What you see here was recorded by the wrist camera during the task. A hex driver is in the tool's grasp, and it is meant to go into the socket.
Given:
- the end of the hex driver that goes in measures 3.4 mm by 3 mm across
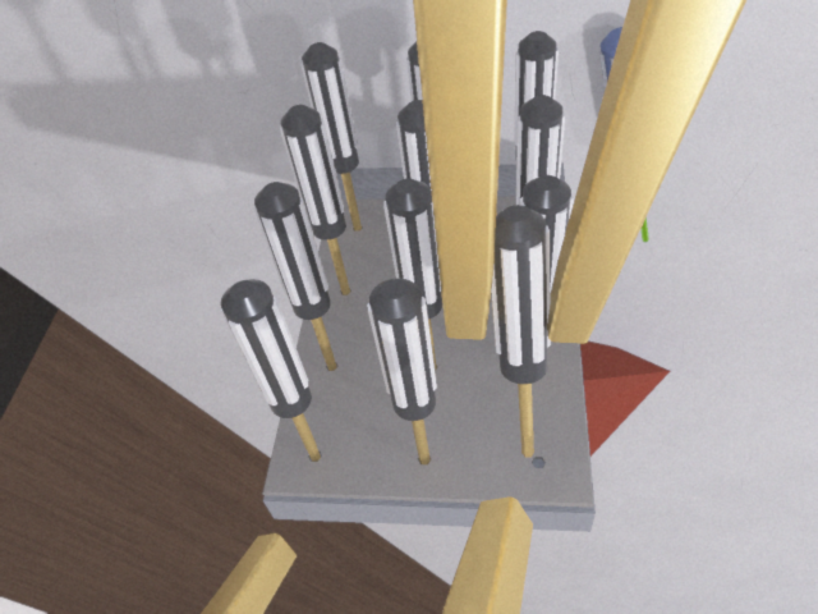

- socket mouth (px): (538, 462)
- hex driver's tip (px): (527, 453)
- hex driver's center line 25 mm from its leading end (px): (525, 396)
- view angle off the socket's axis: 27°
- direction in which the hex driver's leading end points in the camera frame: [0.14, 0.73, 0.67]
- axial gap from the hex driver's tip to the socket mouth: 11 mm
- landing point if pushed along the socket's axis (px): (526, 471)

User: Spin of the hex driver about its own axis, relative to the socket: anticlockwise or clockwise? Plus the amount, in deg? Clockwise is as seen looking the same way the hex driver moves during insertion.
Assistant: Hard to tell from this view: probably between 1° clockwise and 28° anticlockwise. A closer look or another angle would help.

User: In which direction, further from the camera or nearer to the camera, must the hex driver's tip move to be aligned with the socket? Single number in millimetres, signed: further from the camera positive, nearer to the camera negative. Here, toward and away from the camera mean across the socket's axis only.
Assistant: 3

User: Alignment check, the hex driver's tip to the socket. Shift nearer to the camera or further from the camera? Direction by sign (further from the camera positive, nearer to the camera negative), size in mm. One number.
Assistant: 3

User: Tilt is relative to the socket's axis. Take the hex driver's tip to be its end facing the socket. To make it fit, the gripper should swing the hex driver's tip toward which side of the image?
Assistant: Left

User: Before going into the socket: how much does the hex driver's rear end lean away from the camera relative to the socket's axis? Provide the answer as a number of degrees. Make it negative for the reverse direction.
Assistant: 7

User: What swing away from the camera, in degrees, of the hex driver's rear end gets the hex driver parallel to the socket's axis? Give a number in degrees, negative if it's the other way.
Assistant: -7
